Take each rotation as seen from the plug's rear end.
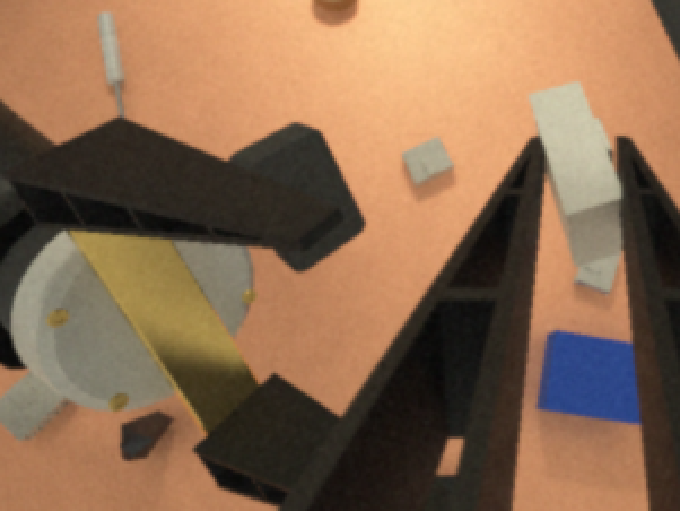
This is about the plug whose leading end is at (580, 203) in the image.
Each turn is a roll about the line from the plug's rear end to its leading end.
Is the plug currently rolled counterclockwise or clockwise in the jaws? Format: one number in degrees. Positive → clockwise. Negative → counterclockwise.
-17
